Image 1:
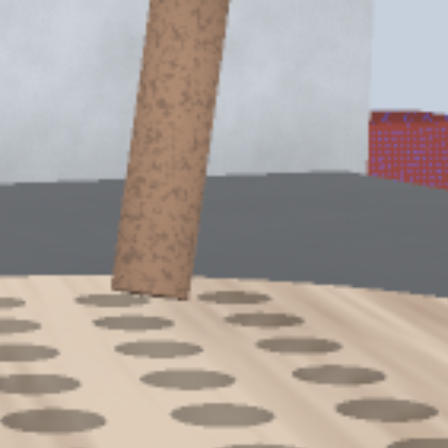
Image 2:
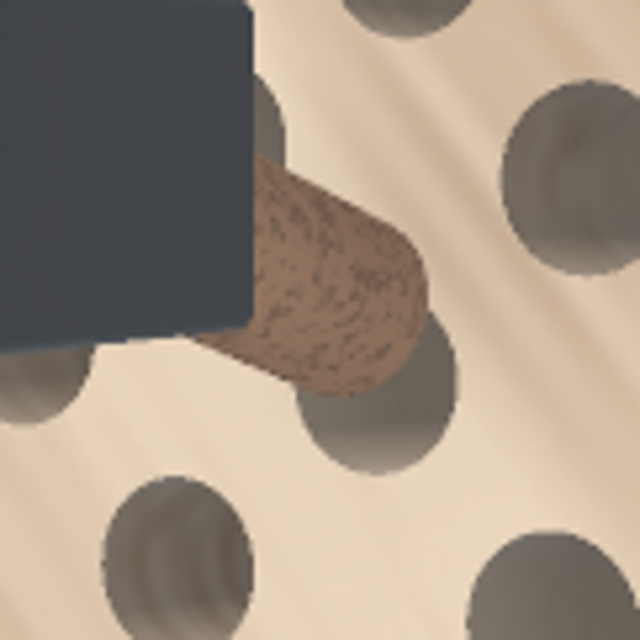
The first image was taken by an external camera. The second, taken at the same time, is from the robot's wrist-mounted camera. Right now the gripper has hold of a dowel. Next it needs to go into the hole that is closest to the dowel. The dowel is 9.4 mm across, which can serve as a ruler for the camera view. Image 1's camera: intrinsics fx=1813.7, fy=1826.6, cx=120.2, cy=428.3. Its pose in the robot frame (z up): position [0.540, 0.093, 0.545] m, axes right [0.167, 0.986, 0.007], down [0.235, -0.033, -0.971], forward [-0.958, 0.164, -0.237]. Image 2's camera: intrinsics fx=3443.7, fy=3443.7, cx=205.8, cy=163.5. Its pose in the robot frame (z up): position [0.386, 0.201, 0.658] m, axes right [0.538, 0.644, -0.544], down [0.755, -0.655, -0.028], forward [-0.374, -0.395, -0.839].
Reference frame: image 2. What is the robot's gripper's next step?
Tilt the dowel's back end 14° toward the bottom of the picture, pivoting on its tip. Shift the dowel 0.004 m toward the bottom of the picture. Then push it straight in.
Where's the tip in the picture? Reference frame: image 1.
(149, 294)
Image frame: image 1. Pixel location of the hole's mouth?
(133, 323)
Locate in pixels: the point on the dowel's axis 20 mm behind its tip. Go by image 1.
(172, 126)
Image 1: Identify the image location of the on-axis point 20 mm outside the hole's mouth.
(135, 150)
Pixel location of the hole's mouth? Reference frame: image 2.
(374, 380)
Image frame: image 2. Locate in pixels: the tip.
(346, 306)
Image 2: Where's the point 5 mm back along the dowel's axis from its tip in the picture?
(296, 282)
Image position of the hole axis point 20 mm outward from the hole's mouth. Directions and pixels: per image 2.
(157, 390)
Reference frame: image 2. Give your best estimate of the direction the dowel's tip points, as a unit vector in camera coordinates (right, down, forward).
[0.52, 0.27, 0.81]
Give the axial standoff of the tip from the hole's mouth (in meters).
0.003 m
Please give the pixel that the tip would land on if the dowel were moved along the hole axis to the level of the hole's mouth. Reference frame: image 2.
(374, 305)
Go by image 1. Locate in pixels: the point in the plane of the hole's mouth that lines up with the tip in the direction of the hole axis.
(149, 318)
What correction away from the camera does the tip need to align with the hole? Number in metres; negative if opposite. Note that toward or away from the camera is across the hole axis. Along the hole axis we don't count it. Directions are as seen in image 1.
-0.003
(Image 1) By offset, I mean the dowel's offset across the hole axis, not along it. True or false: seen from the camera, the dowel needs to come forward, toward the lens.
True
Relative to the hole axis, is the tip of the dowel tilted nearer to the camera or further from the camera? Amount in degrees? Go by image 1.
Nearer, 12°
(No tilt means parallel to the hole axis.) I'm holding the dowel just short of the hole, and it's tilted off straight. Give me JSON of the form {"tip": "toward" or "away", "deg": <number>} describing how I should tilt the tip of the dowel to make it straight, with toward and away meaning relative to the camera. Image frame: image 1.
{"tip": "away", "deg": 12}
